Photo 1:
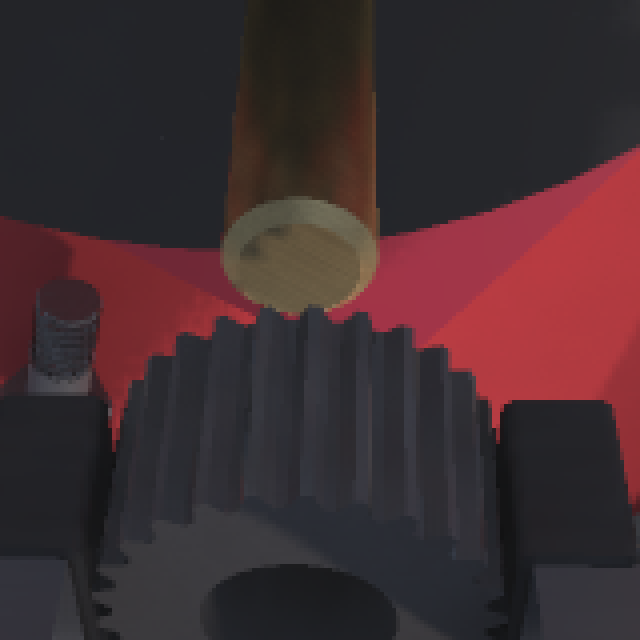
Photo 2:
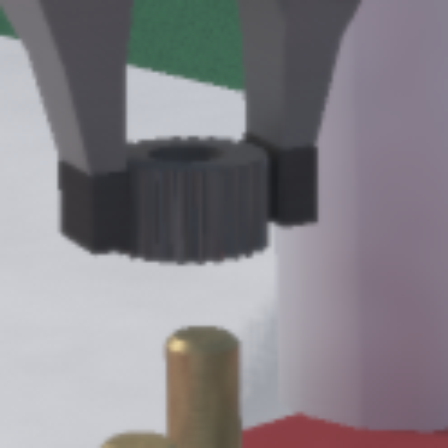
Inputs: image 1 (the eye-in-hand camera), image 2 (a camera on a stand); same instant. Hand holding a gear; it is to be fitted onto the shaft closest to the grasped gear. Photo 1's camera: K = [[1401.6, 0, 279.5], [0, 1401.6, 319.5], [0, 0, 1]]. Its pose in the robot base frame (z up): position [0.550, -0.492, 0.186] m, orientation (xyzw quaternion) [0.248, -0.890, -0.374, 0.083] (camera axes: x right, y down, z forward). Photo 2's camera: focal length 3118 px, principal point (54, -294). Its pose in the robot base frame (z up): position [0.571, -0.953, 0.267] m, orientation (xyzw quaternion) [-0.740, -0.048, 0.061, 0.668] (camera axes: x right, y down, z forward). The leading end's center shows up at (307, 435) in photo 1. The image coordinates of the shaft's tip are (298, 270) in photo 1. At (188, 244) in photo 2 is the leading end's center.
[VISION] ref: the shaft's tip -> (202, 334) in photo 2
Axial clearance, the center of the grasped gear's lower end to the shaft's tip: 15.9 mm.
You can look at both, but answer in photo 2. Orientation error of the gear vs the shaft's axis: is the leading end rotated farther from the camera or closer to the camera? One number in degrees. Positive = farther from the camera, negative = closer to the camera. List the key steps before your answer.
If it were straight, the gear would be seen about 74° from end-on
It's seen about 75° from end-on
Its back end leans 75 - 74 = 1° farther from the camera, so its leading end points closer to the camera
Answer: -1
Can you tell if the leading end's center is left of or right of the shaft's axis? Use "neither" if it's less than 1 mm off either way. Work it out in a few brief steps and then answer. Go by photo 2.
Leading end at (188, 244), shaft at (202, 334)
Gap along the axis ≈ 15.9 mm
Pushed straight on, it lands at (190, 331)
Its miss has a component of 11.2 px left
Scale that way ≈ 5.69 px/mm
Offset = 11.2 / 5.69 = 2.0 mm
Answer: left
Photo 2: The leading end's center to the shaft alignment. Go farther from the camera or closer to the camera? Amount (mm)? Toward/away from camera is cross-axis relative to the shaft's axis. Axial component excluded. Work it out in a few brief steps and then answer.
Photo 2: leading end at (188, 244), shaft at (202, 334)
Photo 1: leading end at (307, 435), shaft at (298, 270)
Let g be the gap along the axis, d the offset away from photo 2's camera, and s the offset to the right in photo 2
s ≈ -2.0 mm
In photo 2 it looks 15.7 mm out along the axis: 0.95 g + 0.3 d = 15.7
In photo 1 it looks 12.6 mm out along the axis: 0.68 g + 0.68 d - 0.28 s = 12.6
Solving: g = 16.0 mm, d = 1.7 mm
Answer: closer, 1.7 mm
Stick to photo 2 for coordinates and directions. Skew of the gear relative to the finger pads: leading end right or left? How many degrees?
left, 1°
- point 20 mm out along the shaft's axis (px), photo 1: (291, 457)
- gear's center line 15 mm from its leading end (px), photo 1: (299, 604)
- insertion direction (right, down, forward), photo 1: [0.04, -0.71, 0.71]
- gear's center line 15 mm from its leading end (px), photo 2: (187, 160)
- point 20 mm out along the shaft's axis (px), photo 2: (199, 224)
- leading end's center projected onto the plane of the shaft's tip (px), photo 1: (311, 291)
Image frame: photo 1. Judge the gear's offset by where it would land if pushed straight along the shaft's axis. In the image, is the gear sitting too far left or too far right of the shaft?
Right
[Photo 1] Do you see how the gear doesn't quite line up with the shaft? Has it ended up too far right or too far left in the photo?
It's ended up too far right.
